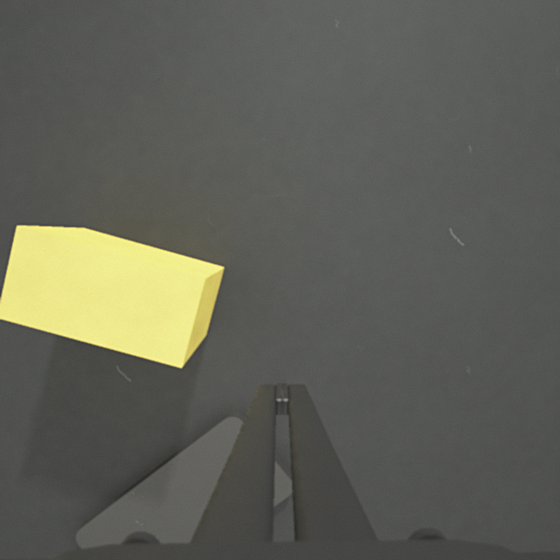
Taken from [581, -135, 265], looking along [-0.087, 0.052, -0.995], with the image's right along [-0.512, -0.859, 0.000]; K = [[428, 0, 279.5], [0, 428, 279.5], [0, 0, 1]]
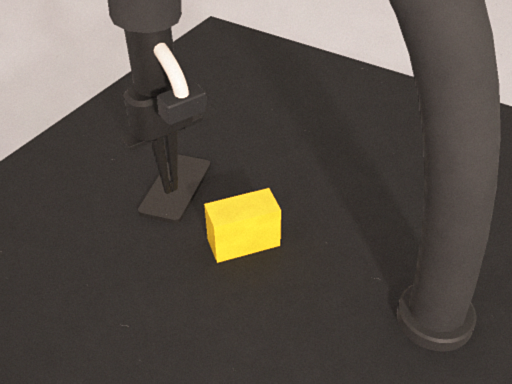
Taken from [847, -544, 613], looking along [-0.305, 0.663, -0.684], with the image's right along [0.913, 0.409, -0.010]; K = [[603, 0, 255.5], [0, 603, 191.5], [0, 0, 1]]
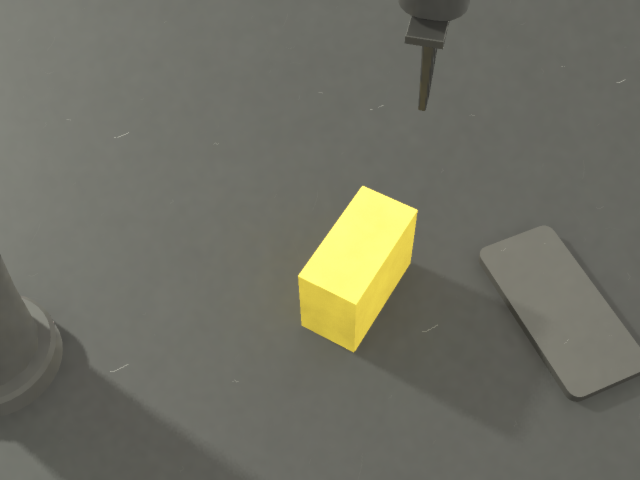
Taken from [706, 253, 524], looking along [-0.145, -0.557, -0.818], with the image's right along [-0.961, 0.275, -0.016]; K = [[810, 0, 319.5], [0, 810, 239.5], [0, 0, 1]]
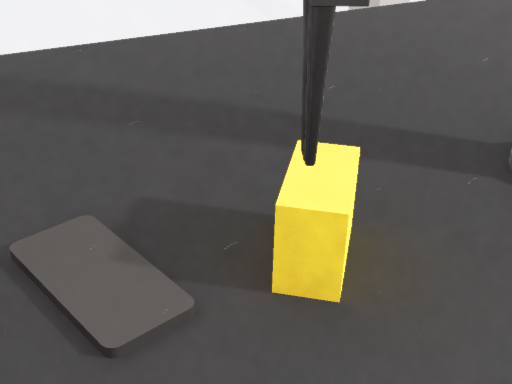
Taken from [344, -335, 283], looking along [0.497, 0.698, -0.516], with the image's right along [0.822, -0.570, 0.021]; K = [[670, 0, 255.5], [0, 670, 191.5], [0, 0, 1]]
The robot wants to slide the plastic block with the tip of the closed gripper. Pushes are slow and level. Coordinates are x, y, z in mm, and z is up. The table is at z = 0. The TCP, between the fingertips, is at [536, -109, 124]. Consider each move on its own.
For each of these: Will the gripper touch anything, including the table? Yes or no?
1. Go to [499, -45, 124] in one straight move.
No
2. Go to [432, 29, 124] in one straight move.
No
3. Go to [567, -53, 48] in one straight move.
Yes
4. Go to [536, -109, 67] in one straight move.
No
